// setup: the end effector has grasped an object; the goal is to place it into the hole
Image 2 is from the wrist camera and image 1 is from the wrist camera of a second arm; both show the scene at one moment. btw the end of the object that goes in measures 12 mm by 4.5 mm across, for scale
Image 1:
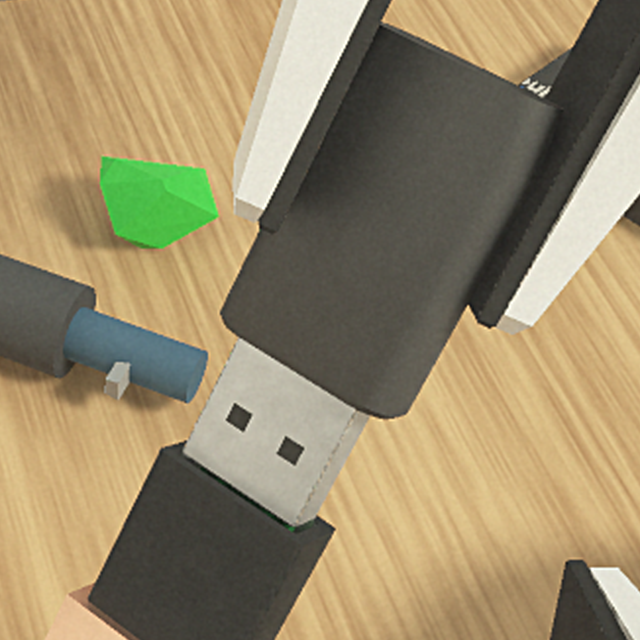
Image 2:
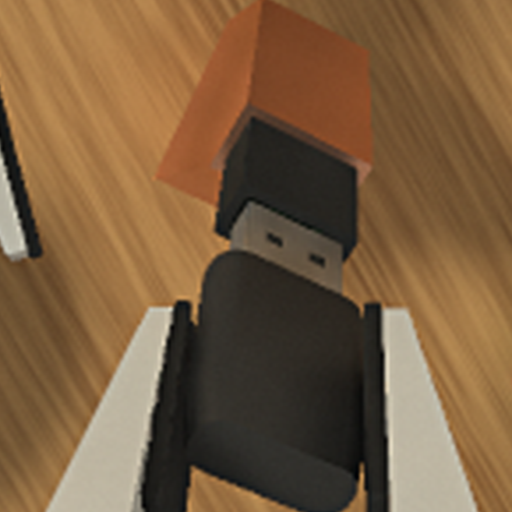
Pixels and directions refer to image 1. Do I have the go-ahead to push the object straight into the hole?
Yes. It's lined up and straight, so push it straight in.
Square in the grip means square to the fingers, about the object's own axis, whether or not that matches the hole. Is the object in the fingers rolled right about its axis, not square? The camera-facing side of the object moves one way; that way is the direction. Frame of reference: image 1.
no
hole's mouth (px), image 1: [248, 488]
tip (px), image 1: [246, 486]
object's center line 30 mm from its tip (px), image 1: [411, 170]
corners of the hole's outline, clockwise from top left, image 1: [177, 454], [203, 446], [319, 523], [295, 534]
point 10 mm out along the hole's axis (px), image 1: [299, 389]
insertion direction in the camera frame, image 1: [-0.38, 0.85, 0.37]
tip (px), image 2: [287, 236]
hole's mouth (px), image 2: [286, 235]
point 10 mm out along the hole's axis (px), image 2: [282, 285]
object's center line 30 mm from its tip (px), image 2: [276, 406]
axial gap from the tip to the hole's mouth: 0.1 mm
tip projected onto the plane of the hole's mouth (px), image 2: [287, 236]
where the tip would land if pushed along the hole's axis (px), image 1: [246, 487]
